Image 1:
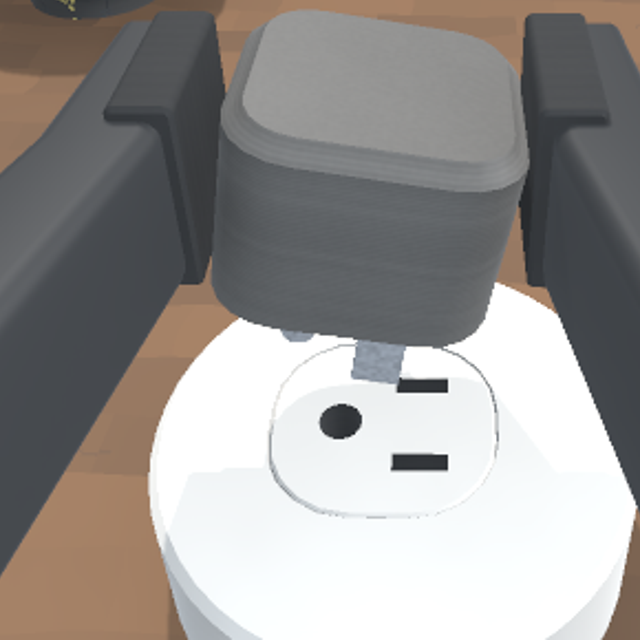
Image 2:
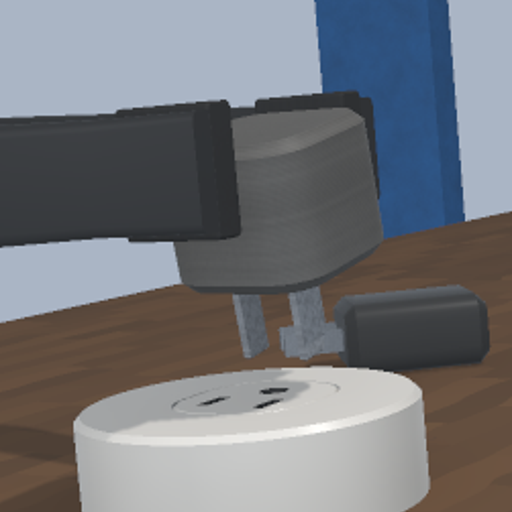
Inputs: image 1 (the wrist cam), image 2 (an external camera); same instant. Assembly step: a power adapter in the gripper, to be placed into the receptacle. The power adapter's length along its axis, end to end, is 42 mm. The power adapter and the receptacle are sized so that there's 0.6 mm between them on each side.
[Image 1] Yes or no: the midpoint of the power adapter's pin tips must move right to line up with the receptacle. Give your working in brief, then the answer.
Leading end at (340, 338), receptacle at (383, 421)
Gap along the axis ≈ 9.0 mm
Pushed straight in, it lands at (343, 382)
Its miss has a component of 37.3 px left
Scale that way ≈ 7.17 px/mm
Offset = 37.3 / 7.17 = 5.2 mm
Answer: yes

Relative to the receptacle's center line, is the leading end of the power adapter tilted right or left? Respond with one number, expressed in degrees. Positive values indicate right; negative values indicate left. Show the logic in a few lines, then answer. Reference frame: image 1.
Leading end at (340, 338)
30 mm back along its center line: (369, 165)
If it were straight, that would be at (326, 163)
The difference has a component of 42.9 px right
At about 8.35 px/mm, that's 42.9 / 8.35 = 5.1 mm
Its tail end leans asin(5.1 / 30) = 10° that way, so its leading end points left
Answer: -10

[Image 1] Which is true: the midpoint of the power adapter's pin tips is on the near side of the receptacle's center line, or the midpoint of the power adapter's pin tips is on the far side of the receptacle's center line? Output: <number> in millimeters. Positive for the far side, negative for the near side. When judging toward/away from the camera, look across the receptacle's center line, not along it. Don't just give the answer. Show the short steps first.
Image 1: leading end at (340, 338), receptacle at (383, 421)
Image 2: leading end at (299, 345), receptacle at (256, 396)
Let g be the gap along the axis, d the offset away from image 1's camera, and s the offset to the right in image 1
s ≈ -5.2 mm
In image 1 it looks 11.3 mm out along the axis: 0.62 g + 0.79 d + 0.02 s = 11.3
In image 2 it looks 9.0 mm out along the axis: 0.98 g - 0.09 d - 0.16 s = 9.0
Solving: g = 9.0 mm, d = 7.4 mm
Answer: 7.4
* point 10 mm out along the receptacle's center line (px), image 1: (381, 372)
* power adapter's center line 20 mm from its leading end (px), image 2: (280, 244)
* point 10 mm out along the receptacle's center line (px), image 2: (251, 345)
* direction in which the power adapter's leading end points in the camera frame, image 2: [0.17, 0.96, 0.24]
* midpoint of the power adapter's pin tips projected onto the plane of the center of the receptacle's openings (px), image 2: (303, 391)

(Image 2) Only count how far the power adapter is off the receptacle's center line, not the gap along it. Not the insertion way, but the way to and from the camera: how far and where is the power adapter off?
1.0 mm too far from the camera

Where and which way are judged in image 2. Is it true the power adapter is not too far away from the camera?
No
